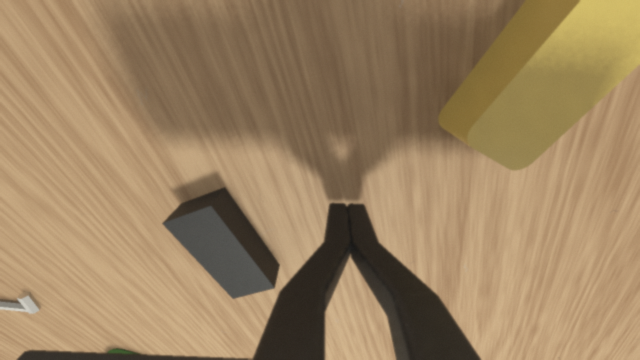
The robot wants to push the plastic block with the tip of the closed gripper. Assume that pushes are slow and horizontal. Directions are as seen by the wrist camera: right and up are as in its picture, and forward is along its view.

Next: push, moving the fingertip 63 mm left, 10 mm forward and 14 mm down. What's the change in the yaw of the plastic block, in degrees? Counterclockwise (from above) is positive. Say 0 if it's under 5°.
41

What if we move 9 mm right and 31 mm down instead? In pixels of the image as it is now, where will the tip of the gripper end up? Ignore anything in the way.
(367, 282)
